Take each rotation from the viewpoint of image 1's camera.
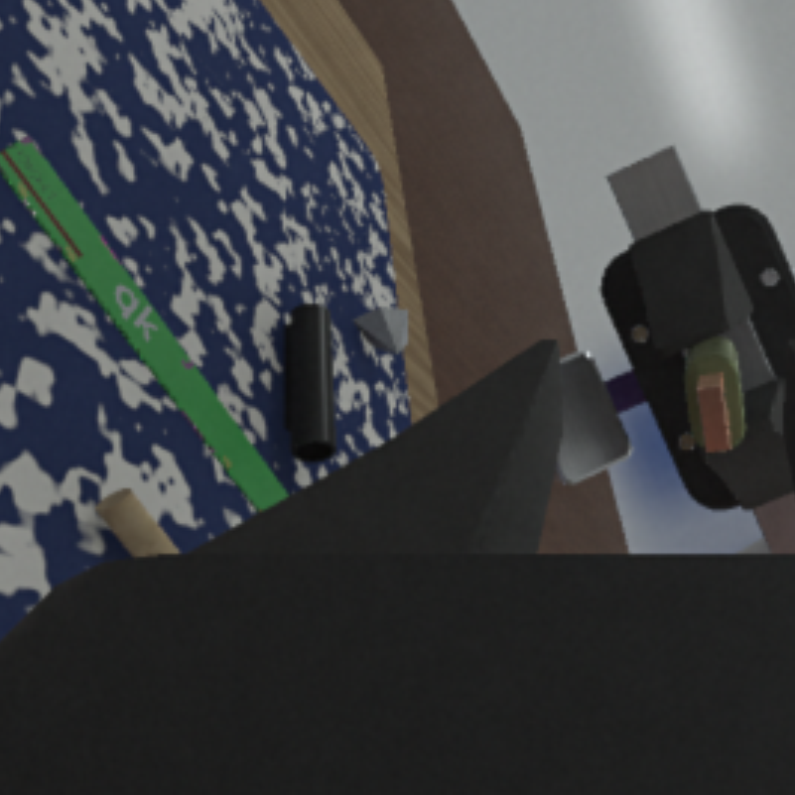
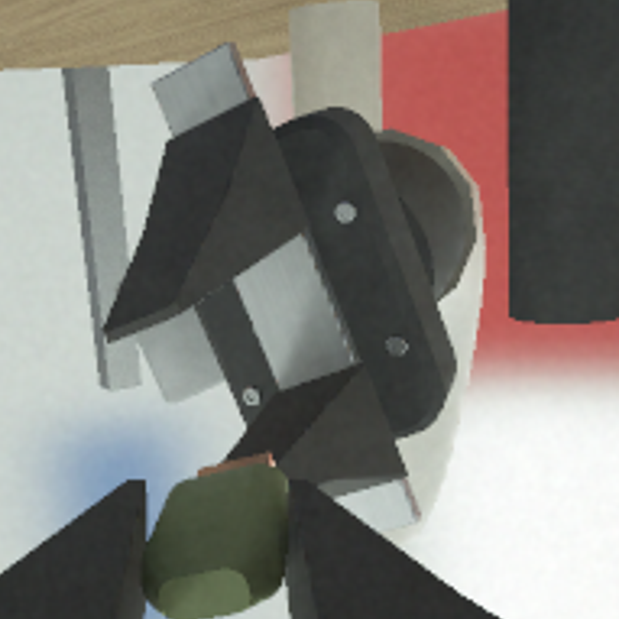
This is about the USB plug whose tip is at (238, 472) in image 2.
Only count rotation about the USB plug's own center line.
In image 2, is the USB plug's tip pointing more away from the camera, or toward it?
Away
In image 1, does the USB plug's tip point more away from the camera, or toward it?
Toward
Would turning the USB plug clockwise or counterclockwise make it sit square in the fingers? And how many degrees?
16° counterclockwise
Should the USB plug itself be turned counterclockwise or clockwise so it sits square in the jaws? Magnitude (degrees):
16° counterclockwise
